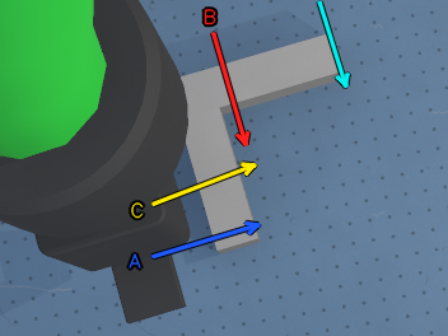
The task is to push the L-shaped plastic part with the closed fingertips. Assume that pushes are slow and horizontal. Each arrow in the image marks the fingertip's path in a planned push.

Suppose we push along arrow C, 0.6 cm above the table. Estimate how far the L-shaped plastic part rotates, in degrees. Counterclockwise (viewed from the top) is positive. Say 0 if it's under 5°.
16
